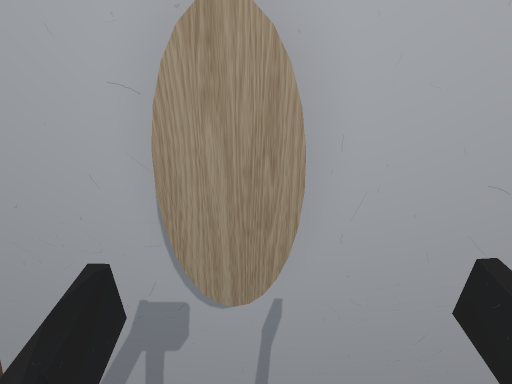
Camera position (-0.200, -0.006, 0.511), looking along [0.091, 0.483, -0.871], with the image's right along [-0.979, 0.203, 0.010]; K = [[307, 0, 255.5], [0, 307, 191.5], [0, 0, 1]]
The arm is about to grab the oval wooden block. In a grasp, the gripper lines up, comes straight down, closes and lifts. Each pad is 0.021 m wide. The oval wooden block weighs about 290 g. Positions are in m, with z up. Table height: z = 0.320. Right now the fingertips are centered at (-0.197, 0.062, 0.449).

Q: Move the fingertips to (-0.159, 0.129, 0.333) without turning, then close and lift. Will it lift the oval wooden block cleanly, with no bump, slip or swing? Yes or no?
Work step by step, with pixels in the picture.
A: Open fingertips: (169, 240) and (302, 239)
Their height above the table: 0.013 m
Way in: clear.
The fingers overlap it by 0.024 m from their tips.
Width at the pads: 0.075 m
Once gripped, the pads press on it about 10° from head-on.
Weight: about 290 g
Center of mass: (232, 176), 0.054 m horizontally from the middle of where it's gripped
The pads can hold that.
Answer: Yes

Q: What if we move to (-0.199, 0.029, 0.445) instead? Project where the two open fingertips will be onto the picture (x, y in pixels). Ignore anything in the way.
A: (75, 182) and (478, 177)

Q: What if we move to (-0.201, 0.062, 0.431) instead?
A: (151, 248) and (444, 244)

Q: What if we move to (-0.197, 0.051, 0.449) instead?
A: (102, 264) and (467, 259)

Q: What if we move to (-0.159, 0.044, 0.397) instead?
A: (64, 179) and (299, 176)

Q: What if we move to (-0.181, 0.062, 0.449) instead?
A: (69, 300) and (407, 295)

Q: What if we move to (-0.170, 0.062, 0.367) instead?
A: (129, 177) and (315, 175)
